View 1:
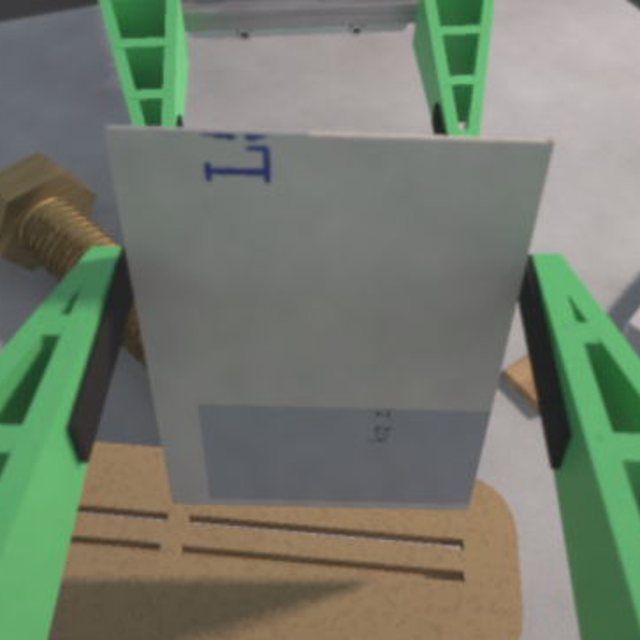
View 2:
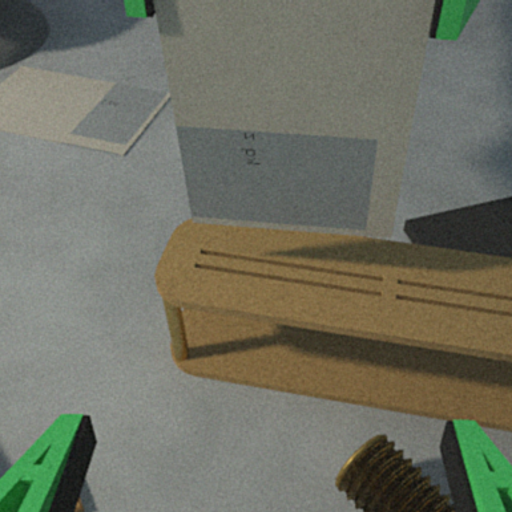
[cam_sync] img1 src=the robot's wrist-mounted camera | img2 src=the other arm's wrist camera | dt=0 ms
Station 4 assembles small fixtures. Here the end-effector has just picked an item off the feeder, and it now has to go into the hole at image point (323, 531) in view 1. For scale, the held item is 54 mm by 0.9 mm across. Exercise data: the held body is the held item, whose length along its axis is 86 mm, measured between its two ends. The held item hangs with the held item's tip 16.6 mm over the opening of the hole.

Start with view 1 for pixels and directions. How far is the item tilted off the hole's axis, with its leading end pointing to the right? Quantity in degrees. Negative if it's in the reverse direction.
-1

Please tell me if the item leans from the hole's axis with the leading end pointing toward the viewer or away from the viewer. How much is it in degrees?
2° toward

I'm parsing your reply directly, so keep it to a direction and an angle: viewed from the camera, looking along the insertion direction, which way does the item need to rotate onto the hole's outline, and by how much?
clockwise 4°

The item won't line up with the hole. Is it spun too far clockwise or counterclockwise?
It's spun 4° too far counterclockwise.

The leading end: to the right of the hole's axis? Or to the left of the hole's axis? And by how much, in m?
0.001 m left

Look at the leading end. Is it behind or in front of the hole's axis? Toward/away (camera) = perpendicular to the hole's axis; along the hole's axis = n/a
In front
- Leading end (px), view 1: [320, 505]
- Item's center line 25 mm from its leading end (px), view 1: [322, 426]
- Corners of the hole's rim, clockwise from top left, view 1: [192, 515], [459, 539], [459, 548], [189, 524]
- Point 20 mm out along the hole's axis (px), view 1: [323, 481]
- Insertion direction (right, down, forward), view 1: [-0.02, 0.78, 0.62]
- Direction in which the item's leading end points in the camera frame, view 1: [-0.04, 0.81, 0.59]
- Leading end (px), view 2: [290, 229]
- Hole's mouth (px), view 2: [287, 279]
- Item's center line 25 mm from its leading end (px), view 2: [290, 154]
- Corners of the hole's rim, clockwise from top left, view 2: [198, 263], [379, 291], [379, 295], [196, 267]
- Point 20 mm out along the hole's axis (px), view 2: [288, 227]
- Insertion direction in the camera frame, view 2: [-0.02, 0.64, 0.77]
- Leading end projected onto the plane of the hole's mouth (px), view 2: [289, 272]
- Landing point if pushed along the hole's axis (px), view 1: [321, 546]

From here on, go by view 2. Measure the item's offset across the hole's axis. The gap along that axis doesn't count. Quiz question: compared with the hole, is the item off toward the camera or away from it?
Away from it

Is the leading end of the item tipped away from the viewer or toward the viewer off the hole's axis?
Away
